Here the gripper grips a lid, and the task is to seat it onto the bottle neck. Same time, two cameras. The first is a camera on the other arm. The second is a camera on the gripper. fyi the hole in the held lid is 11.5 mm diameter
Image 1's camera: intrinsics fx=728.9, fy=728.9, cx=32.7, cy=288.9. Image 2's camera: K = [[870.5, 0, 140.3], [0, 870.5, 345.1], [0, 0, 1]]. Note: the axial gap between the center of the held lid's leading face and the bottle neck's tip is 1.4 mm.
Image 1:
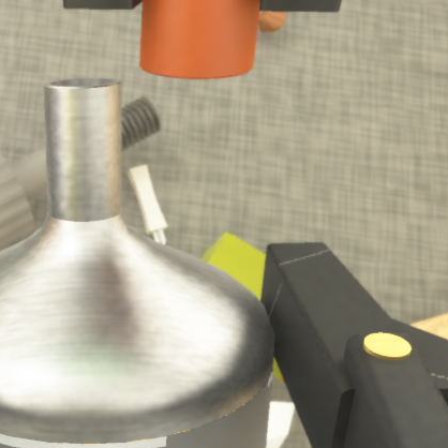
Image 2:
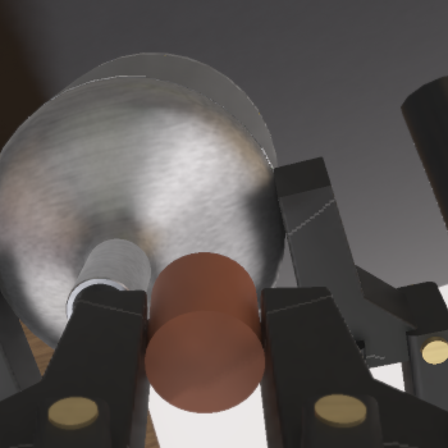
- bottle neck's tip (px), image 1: [82, 82]
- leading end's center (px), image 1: [195, 67]
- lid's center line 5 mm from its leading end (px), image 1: [198, 26]
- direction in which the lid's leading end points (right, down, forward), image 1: [0.03, 0.88, 0.47]
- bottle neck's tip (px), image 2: [101, 312]
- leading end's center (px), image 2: [203, 299]
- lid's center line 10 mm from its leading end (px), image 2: [204, 335]
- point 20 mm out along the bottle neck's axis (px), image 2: [76, 375]
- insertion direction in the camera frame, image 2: [0.11, -0.41, 0.90]
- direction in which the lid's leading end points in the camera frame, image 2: [0.06, -0.50, 0.87]
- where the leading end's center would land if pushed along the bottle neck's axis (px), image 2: [204, 296]
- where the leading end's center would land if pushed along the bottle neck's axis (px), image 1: [194, 78]

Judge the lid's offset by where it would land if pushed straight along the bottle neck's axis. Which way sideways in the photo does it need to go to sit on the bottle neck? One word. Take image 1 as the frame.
left

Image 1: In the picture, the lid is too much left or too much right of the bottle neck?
Too much right

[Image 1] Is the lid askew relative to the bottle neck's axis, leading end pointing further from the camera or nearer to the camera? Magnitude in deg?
6 degrees further

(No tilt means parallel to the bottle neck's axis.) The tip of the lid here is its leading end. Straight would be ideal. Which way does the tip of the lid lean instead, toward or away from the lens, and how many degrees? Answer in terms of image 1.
Away from the lens, 6°

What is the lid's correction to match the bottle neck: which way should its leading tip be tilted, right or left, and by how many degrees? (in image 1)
Right, 2 degrees

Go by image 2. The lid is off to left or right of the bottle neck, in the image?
Right

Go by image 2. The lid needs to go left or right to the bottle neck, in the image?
Left
